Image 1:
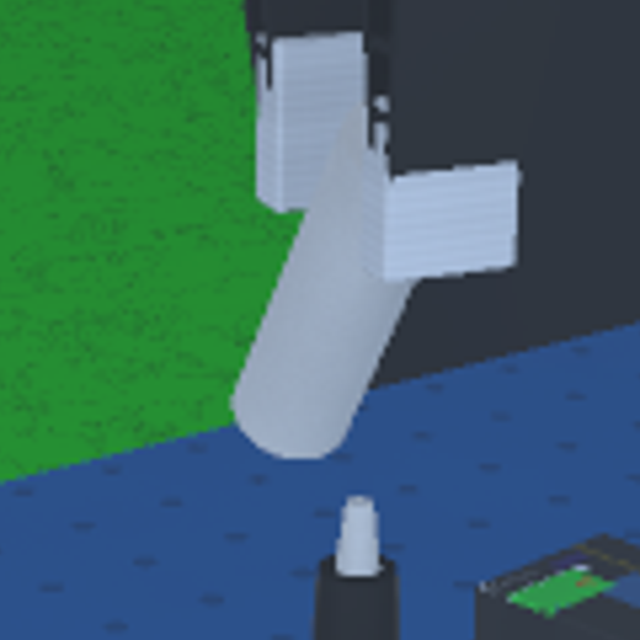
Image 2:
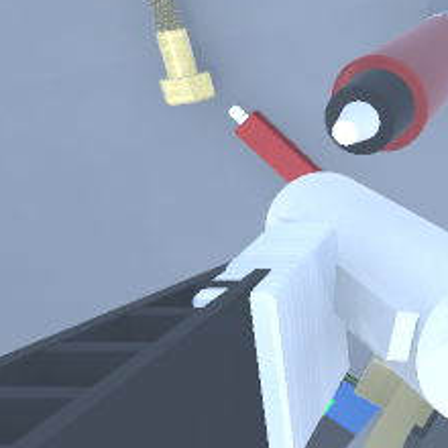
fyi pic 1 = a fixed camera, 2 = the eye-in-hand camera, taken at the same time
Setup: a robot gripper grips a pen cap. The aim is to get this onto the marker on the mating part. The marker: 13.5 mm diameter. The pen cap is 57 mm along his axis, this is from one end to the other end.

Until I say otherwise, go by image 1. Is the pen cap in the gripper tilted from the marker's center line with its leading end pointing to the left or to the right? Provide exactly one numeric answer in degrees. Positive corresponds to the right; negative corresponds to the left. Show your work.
Leading end at [289, 413]
30 mm back along its center line: [347, 279]
If it were straight, that would be at [293, 213]
The difference has a component of 55.1 px to the right
At about 7.22 px/mm, that's 55.1 / 7.22 = 7.6 mm
Its back end leans asin(7.6 / 30) = 15° that way, so its leading end points to the left
Answer: -15
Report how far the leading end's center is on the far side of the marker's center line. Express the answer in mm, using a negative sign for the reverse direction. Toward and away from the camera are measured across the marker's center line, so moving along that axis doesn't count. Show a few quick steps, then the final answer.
Image 1: leading end at [289, 413], marker at [359, 502]
Image 2: leading end at [322, 227], marker at [345, 132]
Let g be the gap along the axis, d the offset away from image 1's camera, and s the offset to the right in image 1
s ≈ -10.6 mm
In image 1 it looks 12.5 mm out along the axis: 0.93 g + 0.38 d = 12.5
In image 2 it looks 8.5 mm across the axis (down is positive): -0.9 d - 0.44 s = 8.5
Solving: g = 15.2 mm, d = -4.3 mm
Answer: -4.3
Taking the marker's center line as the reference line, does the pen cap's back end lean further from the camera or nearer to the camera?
Nearer
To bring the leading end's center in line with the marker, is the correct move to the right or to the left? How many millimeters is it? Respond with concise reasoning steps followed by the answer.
Leading end at [289, 413], marker at [359, 502]
Gap along the axis ≈ 15.3 mm
Pushed straight on, it lands at [287, 511]
Its miss has a component of 72.1 px to the left
Scale that way ≈ 6.82 px/mm
Offset = 72.1 / 6.82 = 10.6 mm
Answer: Right, 10.6 mm
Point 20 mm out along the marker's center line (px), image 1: [363, 374]
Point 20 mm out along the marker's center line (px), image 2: [311, 160]
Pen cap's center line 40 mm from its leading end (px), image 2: [427, 302]
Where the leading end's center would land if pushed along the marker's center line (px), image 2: [346, 200]
